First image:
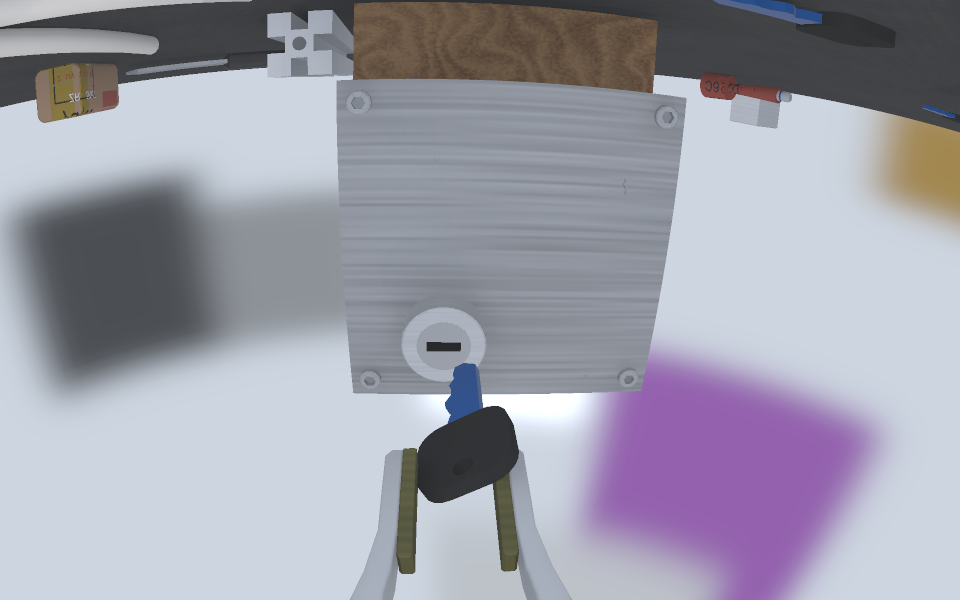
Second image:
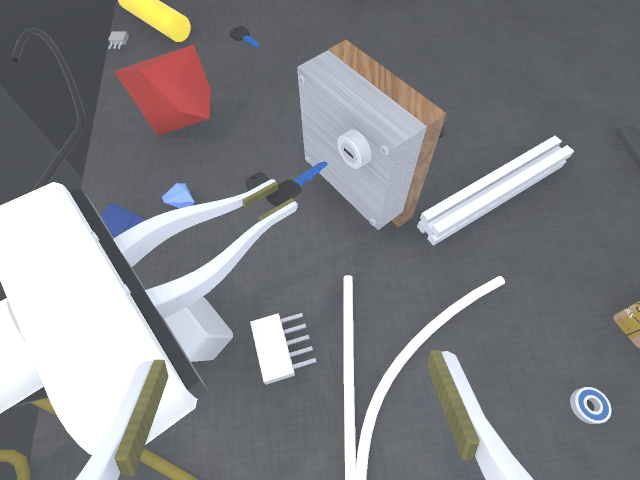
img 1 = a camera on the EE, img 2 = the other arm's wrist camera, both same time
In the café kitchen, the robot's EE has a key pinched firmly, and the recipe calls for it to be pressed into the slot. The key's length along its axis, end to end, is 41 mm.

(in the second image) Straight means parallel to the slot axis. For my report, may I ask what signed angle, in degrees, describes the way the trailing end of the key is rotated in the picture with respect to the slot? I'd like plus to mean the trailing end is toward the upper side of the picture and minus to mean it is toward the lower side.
-1.9°

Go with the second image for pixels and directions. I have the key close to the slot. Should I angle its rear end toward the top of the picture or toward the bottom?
Top

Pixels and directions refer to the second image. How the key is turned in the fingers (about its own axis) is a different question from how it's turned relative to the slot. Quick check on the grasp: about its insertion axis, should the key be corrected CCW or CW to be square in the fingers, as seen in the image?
CW

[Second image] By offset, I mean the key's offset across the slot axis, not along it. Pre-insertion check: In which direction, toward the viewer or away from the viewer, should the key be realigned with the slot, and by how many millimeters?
Toward the viewer, 4.0 mm

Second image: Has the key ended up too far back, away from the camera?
Yes

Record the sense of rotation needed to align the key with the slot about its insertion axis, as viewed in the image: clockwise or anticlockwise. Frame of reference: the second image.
clockwise

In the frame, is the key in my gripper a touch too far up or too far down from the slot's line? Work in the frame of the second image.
up

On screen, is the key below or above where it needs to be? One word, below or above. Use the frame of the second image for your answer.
above

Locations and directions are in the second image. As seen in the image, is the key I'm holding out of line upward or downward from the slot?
upward

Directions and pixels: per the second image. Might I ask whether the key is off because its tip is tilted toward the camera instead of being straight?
Yes
